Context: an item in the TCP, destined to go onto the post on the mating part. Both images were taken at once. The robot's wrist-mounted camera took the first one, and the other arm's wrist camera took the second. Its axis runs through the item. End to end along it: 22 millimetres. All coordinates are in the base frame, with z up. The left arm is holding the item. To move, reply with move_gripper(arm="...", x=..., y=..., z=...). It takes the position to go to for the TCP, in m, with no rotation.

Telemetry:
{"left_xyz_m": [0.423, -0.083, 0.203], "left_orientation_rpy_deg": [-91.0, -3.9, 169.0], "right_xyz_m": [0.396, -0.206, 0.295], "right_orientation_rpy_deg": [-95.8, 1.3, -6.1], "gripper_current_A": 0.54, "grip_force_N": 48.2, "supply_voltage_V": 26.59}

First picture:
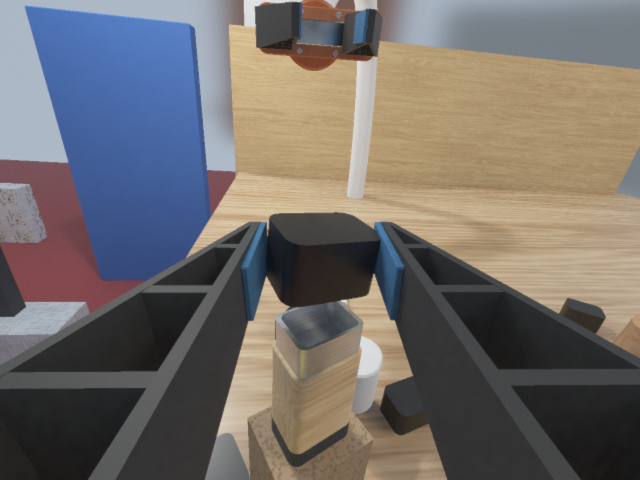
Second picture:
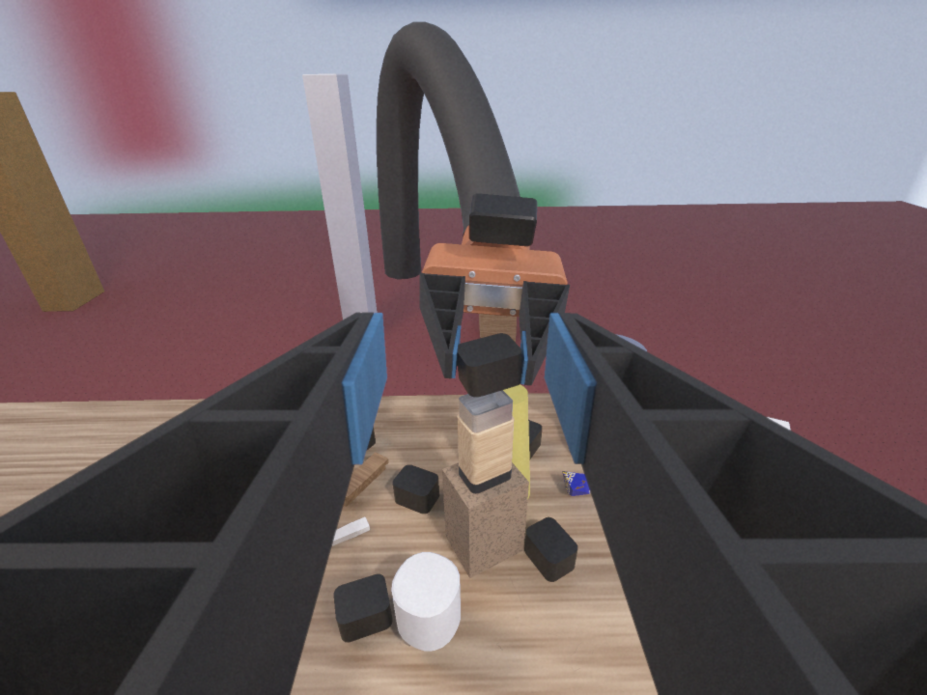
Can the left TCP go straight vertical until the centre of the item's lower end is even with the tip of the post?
move_gripper(arm="left", x=0.423, y=-0.083, z=0.186)
